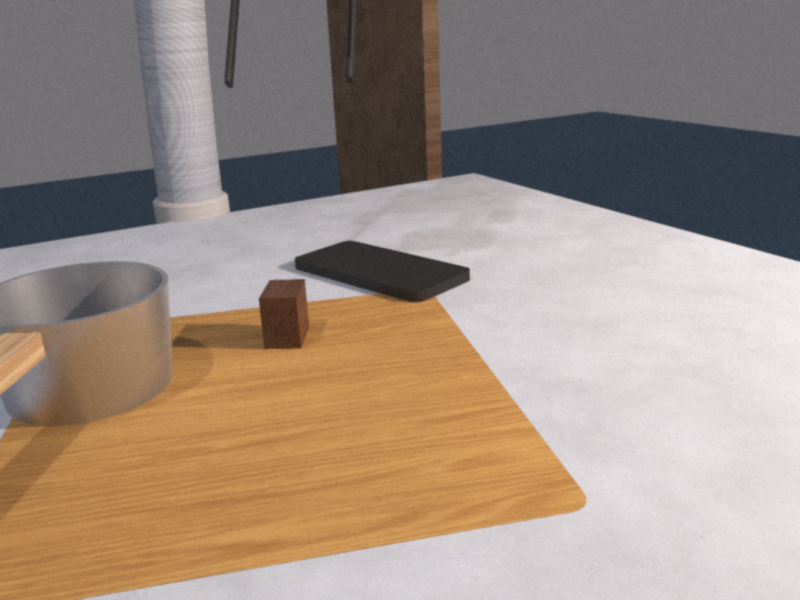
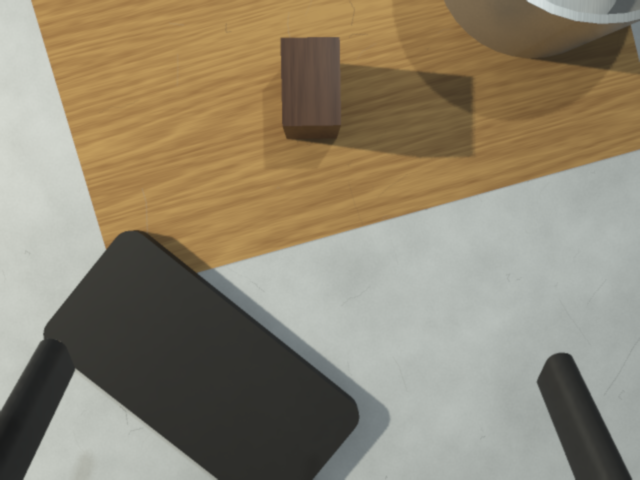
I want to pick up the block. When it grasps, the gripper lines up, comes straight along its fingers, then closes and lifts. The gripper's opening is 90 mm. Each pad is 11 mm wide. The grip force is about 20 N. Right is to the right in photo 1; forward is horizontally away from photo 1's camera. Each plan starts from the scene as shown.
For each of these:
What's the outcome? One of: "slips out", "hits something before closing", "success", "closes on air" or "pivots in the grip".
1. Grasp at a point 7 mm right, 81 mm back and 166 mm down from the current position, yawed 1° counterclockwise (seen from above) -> success
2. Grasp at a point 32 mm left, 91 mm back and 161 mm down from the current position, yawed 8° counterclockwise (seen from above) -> success
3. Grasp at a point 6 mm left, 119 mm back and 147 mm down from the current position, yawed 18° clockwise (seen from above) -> slips out
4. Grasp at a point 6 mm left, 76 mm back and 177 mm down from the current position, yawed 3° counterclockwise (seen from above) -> hits something before closing
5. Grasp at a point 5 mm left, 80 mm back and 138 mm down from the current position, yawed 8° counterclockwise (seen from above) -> success
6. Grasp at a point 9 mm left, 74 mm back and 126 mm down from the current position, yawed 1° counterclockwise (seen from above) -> closes on air
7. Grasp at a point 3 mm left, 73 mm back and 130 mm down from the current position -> closes on air
